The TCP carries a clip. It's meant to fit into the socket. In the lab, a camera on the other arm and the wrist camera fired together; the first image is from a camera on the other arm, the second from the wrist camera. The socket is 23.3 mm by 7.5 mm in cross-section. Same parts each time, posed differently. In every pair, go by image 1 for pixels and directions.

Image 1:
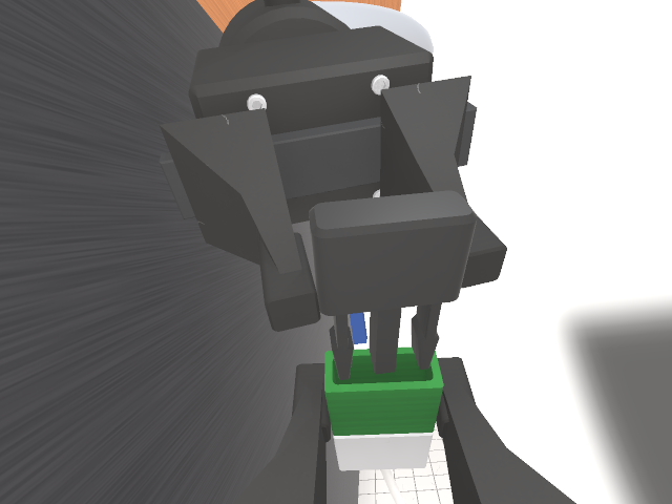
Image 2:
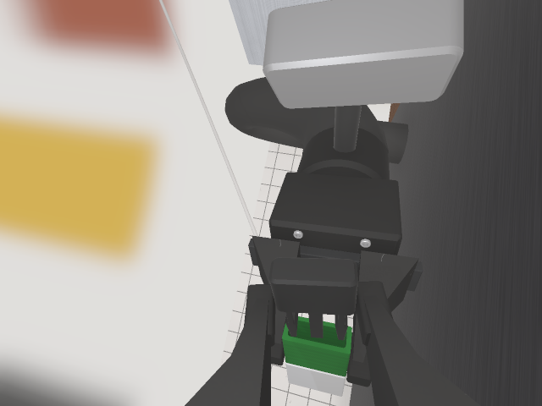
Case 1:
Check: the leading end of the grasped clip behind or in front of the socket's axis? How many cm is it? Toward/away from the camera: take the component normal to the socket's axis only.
0.00 cm
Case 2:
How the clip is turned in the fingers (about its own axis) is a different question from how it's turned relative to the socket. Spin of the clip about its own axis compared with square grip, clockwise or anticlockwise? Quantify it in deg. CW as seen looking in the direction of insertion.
6 deg clockwise
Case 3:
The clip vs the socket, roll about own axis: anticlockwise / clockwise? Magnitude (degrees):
7 deg anticlockwise
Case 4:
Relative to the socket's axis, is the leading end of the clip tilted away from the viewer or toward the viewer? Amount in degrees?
3 deg toward

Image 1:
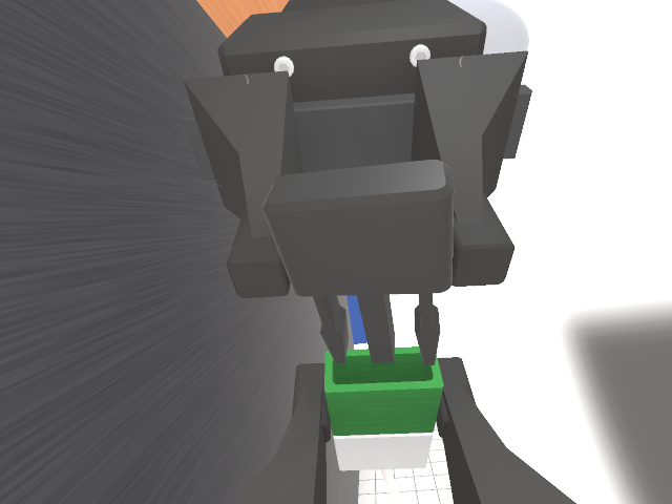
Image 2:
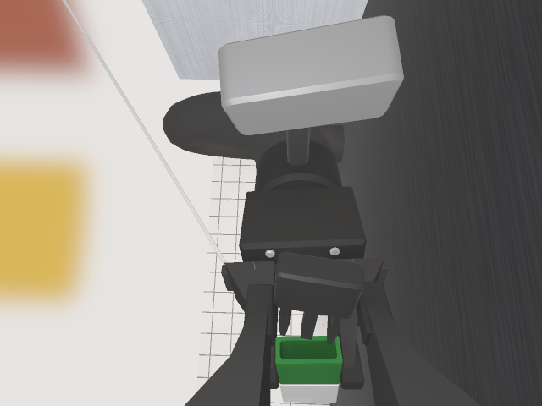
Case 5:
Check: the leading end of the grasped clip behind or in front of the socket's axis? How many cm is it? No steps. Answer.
0.24 cm in front
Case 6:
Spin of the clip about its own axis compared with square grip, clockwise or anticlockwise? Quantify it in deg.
8 deg clockwise
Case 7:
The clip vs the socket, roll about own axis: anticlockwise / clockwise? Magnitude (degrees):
8 deg clockwise
